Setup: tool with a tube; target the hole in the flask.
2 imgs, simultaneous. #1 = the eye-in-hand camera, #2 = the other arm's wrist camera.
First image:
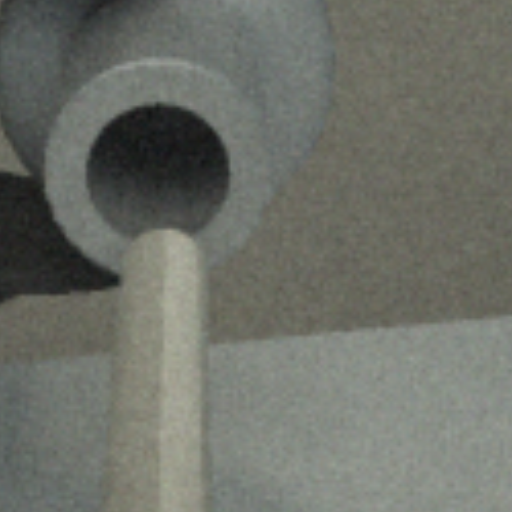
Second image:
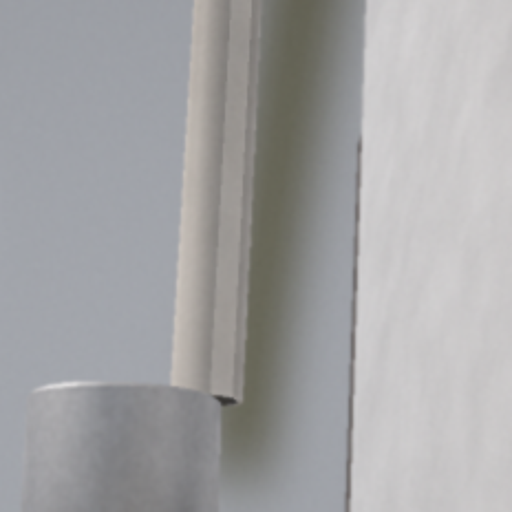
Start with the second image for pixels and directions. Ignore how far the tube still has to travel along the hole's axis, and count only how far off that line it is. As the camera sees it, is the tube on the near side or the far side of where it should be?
the far side

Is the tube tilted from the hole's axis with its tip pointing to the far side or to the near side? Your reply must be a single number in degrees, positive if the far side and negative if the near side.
0

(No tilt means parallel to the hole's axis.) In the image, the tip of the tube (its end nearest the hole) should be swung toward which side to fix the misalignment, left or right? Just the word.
right

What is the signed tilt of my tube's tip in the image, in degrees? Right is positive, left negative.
-2°

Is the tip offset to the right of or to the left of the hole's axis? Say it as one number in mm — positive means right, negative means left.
7.9

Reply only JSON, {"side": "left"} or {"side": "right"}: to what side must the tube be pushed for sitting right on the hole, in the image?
{"side": "left"}
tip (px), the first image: (163, 269)
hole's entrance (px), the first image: (157, 175)
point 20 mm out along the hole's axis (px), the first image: (154, 258)
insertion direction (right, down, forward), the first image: [0.03, -0.45, 0.89]
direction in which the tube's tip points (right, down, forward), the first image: [0.04, -0.48, 0.88]
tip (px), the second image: (206, 400)
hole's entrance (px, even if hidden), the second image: (124, 399)
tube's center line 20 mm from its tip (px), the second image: (216, 204)
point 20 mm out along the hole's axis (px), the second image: (131, 202)
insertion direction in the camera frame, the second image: [-0.04, 0.99, -0.16]
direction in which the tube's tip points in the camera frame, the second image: [-0.07, 0.98, -0.16]
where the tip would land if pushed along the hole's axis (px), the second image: (206, 403)
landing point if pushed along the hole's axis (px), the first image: (163, 268)

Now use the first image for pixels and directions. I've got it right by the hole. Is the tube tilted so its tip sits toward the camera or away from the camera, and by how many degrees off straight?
Tip toward the camera, 2°

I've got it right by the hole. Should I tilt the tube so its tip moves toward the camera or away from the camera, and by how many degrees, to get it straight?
Tip away from the camera, 2°
